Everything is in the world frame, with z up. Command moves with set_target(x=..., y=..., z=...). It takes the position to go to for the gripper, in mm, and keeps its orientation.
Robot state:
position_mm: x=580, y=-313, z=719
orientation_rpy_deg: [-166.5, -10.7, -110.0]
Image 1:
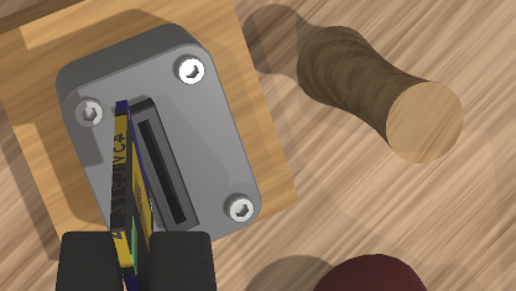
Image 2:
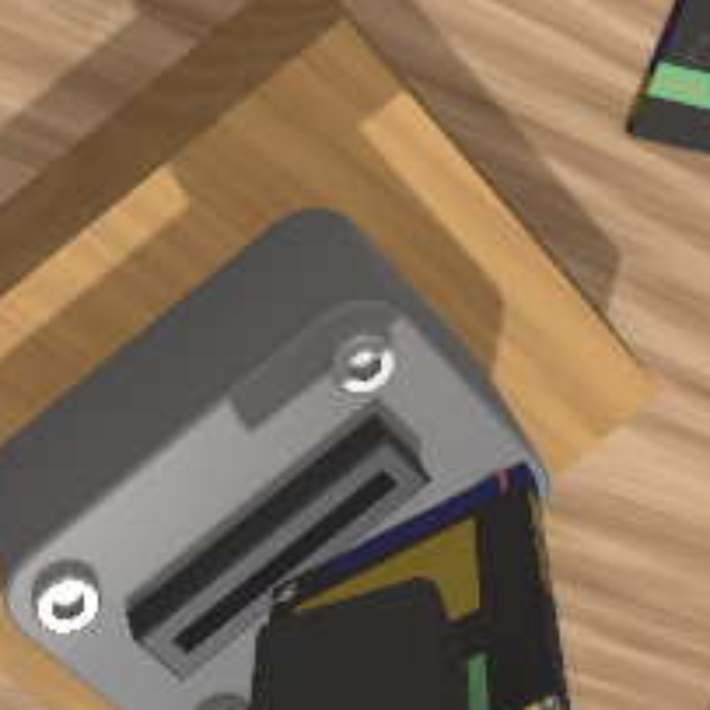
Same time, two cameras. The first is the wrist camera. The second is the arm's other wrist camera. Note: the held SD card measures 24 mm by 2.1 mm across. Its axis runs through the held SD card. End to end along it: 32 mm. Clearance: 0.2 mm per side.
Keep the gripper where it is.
set_target(x=580, y=-313, z=719)
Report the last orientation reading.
[-166.5, -10.7, -110.0]
